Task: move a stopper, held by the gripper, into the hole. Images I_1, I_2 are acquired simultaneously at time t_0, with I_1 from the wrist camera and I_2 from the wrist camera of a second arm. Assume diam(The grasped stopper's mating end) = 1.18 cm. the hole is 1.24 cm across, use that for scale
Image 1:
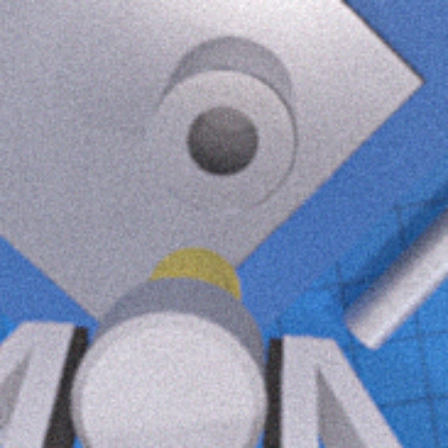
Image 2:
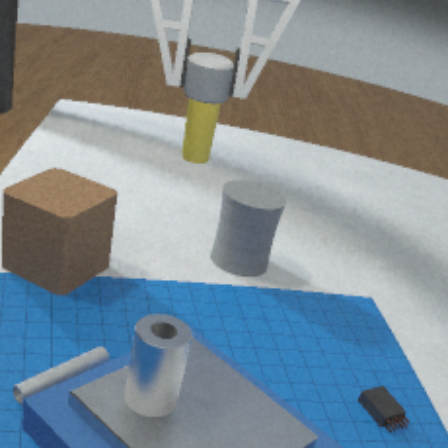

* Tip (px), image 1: (194, 292)
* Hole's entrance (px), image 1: (222, 141)
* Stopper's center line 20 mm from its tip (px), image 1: (183, 341)
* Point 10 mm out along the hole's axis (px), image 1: (220, 154)
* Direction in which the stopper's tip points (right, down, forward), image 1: [-0.02, -0.18, 0.98]
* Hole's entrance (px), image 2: (163, 330)
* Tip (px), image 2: (195, 157)
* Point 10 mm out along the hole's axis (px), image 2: (167, 312)
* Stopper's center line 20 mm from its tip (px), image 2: (203, 110)
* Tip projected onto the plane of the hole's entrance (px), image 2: (163, 330)
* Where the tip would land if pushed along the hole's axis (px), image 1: (223, 140)

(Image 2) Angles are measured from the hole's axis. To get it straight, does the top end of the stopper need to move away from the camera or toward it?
Away

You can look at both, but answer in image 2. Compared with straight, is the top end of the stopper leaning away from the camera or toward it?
Toward
